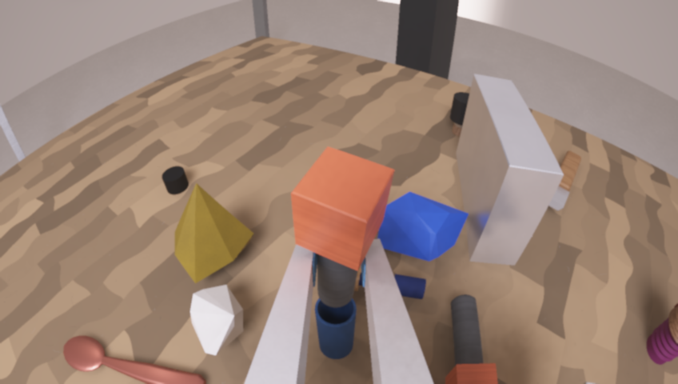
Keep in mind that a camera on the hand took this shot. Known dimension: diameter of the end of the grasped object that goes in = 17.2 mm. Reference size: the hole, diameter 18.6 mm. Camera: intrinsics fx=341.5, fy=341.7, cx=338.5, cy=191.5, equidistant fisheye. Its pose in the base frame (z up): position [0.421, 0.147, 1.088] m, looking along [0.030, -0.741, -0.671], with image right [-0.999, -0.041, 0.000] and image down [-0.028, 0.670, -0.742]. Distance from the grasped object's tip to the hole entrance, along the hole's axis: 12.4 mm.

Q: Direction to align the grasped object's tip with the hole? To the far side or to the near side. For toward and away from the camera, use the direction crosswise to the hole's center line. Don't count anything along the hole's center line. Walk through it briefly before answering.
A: Bottom at x=335, y=292, hole at x=335, y=308
Gap along the axis ≈ 12.4 mm
Pushed straight in, it lands at x=335, y=305
Its miss has a component of 3.1 px to the far side
Scale that way ≈ 1.68 px/mm
Offset = 3.1 / 1.68 = 1.8 mm
Answer: near side
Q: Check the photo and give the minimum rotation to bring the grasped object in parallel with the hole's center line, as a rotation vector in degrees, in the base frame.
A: [5, 3, 0]
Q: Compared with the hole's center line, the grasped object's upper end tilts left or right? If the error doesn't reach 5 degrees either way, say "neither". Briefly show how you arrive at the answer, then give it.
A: Bottom at x=335, y=292
50 mm back along its center line: x=340, y=233
If it were straight, that would be at x=334, y=223
The difference has a component of 6.1 px right
At about 2.72 px/mm, that's 6.1 / 2.72 = 2.2 mm
Its upper end leans asin(2.2 / 50) = 3° that way, so its bottom points left
Answer: neither
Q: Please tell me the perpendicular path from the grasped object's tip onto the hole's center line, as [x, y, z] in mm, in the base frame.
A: [0.0, 1.8, 0.0]
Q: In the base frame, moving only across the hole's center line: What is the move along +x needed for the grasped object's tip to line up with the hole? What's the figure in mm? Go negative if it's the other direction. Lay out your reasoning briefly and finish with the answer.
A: Move right ≈ -0.1 mm, along [-1.00, -0.06, 0.00]
Move to the far side ≈ -1.8 mm, along [0.06, -1.00, 0.00]
x: -0.1 × -1.0 + -1.8 × 0.06 = 0.0 mm
Answer: 0.0
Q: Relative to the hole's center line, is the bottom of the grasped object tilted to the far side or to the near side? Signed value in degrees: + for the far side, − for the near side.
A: 5
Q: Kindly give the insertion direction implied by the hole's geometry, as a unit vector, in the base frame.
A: [0.00, 0.00, -1.00]
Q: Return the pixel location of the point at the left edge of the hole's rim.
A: x=317, y=308
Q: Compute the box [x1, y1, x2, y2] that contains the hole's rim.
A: [317, 292, 353, 324]
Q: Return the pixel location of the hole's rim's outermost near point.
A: x=335, y=324
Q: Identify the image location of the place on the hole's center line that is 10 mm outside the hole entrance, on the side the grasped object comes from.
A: x=335, y=298
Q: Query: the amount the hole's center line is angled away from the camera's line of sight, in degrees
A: 28
